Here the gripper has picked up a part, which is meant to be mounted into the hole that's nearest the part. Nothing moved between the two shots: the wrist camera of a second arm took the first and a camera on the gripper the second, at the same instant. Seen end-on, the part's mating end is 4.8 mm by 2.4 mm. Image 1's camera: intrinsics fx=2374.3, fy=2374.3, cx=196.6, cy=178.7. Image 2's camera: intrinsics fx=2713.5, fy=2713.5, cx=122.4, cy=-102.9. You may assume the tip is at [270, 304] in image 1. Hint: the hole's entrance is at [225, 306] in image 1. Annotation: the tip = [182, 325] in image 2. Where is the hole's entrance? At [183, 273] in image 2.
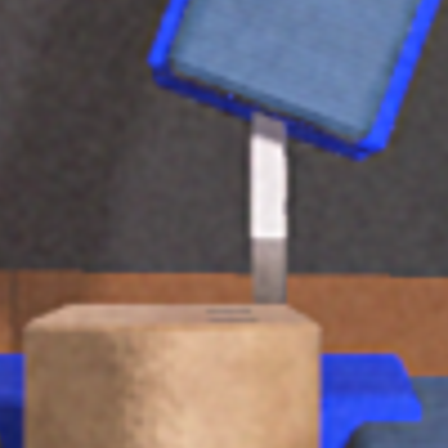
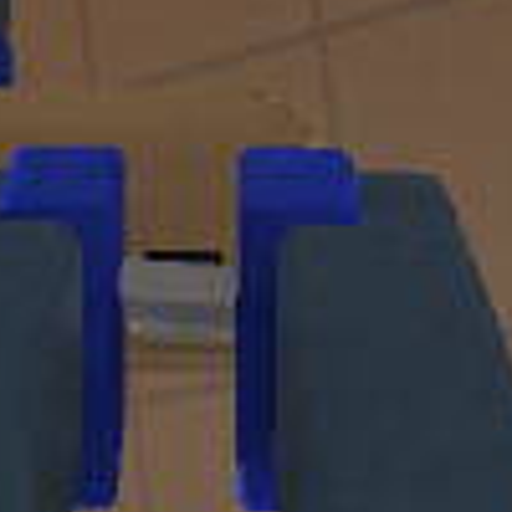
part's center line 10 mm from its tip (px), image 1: [269, 176]
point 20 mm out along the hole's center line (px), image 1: [225, 51]
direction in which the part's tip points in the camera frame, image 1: [0.01, 1.00, -0.03]
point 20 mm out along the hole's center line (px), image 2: [180, 237]
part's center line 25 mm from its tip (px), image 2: [179, 284]
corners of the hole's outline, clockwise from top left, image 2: [143, 250], [223, 250], [223, 296], [142, 295]
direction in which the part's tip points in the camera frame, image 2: [0.03, 0.25, 0.97]
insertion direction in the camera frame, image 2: [0.03, 0.24, 0.97]
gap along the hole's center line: 0.2 mm
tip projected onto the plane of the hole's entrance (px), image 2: [182, 325]
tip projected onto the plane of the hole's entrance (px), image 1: [270, 306]
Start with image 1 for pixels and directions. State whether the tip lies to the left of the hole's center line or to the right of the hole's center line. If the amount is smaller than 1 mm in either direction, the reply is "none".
right
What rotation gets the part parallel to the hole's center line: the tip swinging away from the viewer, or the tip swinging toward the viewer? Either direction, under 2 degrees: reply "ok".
ok
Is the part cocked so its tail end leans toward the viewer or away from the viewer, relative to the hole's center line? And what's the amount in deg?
0 degrees
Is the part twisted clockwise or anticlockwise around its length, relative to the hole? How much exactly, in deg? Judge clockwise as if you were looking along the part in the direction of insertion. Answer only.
clockwise, 4 degrees
